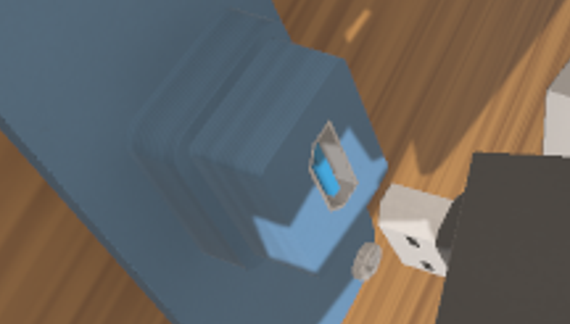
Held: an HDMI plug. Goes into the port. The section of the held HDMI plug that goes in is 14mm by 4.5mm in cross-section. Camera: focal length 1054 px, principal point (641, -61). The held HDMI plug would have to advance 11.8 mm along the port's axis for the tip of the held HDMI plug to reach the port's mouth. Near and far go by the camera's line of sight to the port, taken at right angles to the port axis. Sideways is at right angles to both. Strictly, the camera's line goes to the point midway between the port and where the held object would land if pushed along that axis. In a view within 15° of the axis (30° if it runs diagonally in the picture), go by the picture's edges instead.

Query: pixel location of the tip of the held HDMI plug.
(398, 227)
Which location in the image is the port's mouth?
(332, 172)
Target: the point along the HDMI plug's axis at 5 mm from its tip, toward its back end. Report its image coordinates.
(434, 238)
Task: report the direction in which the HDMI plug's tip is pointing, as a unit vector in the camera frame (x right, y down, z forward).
[-0.93, -0.17, 0.32]
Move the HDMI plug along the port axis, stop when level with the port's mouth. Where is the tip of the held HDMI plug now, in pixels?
(314, 198)
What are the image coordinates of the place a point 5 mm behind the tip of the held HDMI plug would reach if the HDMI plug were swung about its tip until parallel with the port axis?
(435, 240)
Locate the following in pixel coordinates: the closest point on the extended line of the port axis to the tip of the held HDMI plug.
(415, 199)
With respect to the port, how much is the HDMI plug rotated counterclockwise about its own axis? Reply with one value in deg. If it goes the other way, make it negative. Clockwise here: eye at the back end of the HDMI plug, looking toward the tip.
1
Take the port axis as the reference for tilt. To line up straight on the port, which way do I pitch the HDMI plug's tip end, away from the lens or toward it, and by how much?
Toward the lens, 5°
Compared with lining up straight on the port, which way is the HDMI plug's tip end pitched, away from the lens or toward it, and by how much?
Away from the lens, 5°
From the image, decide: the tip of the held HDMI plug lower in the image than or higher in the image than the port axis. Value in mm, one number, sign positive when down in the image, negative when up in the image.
3.7
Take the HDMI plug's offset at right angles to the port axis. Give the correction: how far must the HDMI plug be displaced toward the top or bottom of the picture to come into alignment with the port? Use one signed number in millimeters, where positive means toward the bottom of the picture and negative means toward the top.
-3.7 mm
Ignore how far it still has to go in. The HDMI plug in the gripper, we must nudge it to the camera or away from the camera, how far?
Away from the camera, 1.7 mm.
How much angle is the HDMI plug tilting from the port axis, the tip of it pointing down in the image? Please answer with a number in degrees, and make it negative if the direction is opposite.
2
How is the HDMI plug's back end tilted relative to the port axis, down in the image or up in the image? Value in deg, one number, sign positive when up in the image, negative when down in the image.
2
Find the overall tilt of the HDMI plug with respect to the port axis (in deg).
5°
